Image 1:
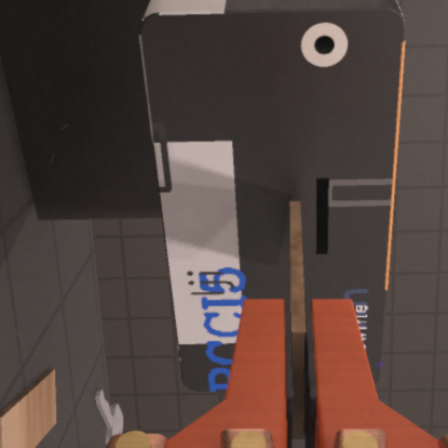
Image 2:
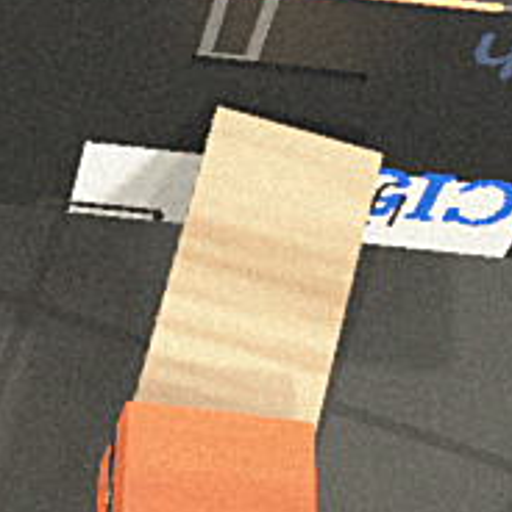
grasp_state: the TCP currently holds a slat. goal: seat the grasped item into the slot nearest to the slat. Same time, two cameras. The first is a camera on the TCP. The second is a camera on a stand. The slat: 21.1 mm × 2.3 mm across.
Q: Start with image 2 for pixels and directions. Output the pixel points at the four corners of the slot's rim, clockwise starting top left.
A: [192, 54], [369, 73], [363, 86], [188, 67]

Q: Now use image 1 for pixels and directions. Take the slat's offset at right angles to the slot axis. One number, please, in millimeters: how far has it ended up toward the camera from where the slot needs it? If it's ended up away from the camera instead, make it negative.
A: -3.7 mm

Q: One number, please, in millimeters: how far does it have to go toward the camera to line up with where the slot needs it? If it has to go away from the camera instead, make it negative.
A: +3.7 mm

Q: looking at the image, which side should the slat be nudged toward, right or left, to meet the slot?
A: right

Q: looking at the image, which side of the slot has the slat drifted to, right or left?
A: left

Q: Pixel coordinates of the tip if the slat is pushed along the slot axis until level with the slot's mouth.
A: [294, 231]

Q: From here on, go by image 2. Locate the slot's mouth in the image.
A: [278, 70]

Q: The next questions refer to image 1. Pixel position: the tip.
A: [294, 243]

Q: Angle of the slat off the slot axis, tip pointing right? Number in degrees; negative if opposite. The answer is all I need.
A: 0.0

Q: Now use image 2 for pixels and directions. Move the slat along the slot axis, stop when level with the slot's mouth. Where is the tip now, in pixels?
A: [298, 104]

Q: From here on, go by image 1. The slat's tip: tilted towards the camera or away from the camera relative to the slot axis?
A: away

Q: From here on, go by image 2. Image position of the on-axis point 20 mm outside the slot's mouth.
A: [275, 209]

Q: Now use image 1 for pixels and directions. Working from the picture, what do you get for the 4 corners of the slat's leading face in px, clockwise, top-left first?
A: [290, 200], [300, 201], [299, 283], [289, 283]

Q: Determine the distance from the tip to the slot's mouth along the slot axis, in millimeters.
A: 4.5 mm

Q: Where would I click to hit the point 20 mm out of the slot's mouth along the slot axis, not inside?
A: [327, 270]

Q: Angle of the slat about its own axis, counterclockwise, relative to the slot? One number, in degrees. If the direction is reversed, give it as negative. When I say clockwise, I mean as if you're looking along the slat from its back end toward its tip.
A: -1.3

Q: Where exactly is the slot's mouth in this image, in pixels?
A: [322, 217]

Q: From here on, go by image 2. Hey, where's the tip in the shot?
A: [298, 134]

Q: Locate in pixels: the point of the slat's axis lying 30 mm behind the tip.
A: [244, 336]
